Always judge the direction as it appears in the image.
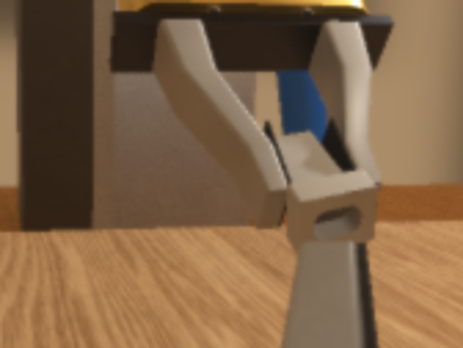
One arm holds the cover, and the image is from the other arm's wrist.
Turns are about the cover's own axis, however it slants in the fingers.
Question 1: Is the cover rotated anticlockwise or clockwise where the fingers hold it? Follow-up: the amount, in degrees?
8 degrees anticlockwise
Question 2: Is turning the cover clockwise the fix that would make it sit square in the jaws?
Yes
